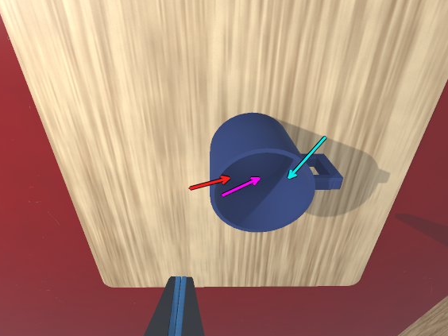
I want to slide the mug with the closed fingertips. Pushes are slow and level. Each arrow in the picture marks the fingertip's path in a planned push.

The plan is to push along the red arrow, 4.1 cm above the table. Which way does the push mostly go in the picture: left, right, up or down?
right

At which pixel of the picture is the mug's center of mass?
[259, 165]

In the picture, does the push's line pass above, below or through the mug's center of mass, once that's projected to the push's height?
Through it

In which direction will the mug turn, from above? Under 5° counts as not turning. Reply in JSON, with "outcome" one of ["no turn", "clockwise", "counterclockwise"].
{"outcome": "no turn"}
